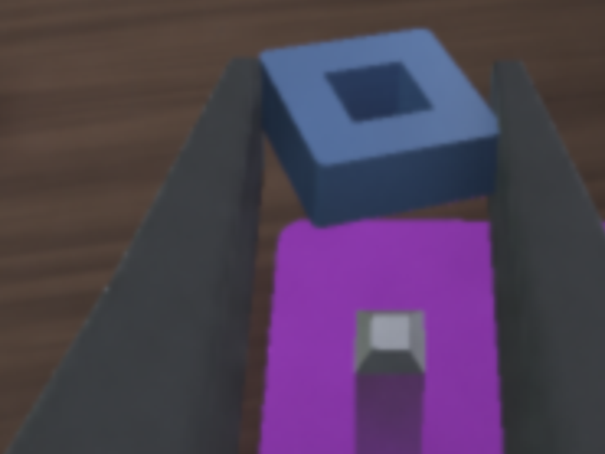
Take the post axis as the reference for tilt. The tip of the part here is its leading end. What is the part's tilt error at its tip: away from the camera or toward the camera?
The tip is off by 13° toward the camera.
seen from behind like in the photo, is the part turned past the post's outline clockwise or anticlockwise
anticlockwise
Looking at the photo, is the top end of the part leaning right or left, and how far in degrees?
Right, 4°
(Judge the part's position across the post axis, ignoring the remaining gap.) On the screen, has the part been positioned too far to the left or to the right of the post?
It has been positioned too far to the left.
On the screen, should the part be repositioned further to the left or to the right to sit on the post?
It should be repositioned further to the right.
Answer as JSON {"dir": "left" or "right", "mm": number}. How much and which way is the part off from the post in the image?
{"dir": "left", "mm": 2}
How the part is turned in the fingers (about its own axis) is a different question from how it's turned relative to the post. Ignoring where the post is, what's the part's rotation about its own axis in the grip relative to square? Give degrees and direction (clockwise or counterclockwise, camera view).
22° counterclockwise
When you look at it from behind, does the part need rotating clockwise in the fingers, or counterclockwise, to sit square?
clockwise
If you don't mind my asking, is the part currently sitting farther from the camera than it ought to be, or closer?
closer
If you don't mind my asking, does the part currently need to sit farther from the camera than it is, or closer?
farther
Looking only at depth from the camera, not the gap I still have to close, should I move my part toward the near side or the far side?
Toward the far side.
